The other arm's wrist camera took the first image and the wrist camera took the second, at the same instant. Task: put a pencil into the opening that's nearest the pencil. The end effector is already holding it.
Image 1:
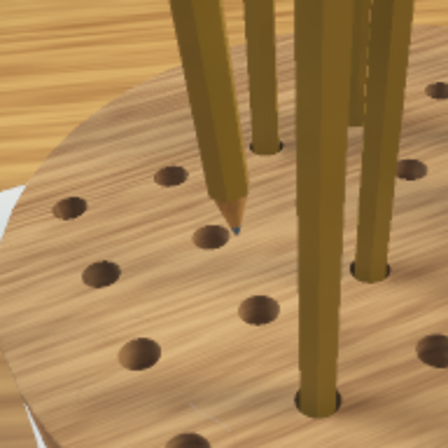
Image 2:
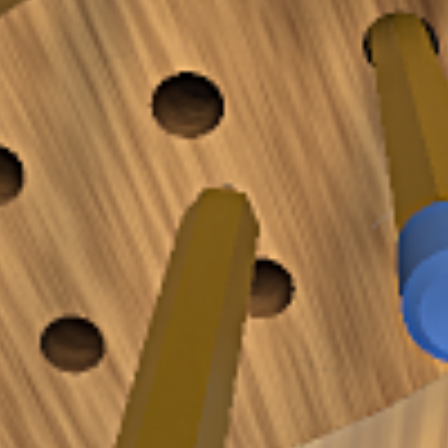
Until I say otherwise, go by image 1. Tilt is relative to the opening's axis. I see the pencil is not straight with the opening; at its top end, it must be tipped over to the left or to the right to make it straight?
It must be tipped to the right.
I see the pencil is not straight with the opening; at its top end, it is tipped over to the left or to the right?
It is tipped to the left.
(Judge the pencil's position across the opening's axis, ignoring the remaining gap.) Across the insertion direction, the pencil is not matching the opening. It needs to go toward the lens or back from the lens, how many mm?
Back from the lens, 7.1 mm.
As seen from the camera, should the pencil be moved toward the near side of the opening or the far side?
far
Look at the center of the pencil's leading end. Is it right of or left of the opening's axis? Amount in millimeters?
left, 3.1 mm
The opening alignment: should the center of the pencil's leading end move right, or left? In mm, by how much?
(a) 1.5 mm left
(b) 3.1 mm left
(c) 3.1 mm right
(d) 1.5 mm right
c
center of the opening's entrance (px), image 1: (259, 310)
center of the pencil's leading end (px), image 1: (237, 234)
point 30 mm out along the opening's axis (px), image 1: (250, 195)
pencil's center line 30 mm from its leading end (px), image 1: (210, 80)
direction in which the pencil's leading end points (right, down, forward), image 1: [0.13, 0.63, 0.77]
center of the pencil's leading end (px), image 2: (228, 187)
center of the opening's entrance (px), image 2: (187, 105)
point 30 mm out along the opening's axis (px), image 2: (158, 166)
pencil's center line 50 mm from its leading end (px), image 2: (178, 410)
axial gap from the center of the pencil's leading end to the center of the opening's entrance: 26.8 mm
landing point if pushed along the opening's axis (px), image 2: (244, 130)
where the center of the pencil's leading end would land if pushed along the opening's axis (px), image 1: (246, 335)
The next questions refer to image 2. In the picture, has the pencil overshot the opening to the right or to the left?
It has overshot to the right.
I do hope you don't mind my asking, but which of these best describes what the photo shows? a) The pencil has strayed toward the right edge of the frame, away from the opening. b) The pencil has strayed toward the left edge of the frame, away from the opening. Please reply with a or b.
a
